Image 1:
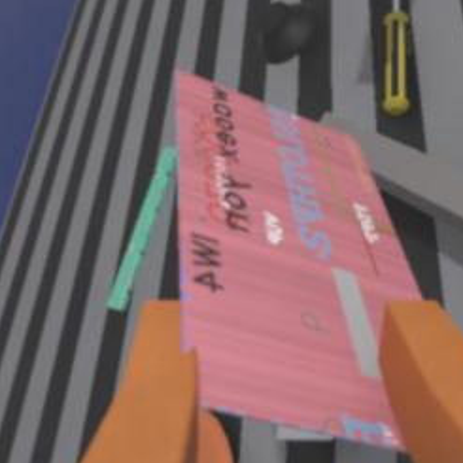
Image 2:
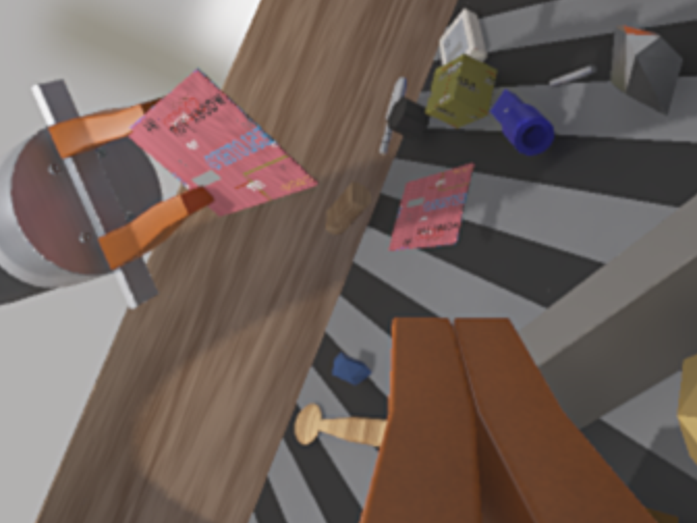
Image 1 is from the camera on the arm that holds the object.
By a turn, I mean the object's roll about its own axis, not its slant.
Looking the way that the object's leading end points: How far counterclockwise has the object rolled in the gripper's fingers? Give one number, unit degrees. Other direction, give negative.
-25
